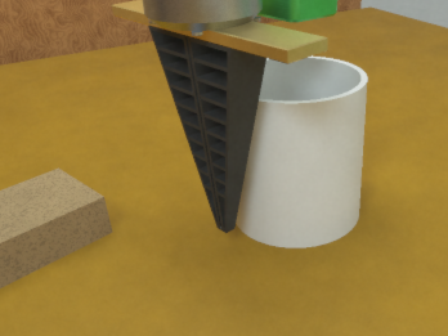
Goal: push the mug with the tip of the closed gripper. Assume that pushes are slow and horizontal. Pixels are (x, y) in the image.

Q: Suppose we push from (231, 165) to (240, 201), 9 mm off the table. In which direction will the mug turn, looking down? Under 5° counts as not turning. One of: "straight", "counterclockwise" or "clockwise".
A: counterclockwise
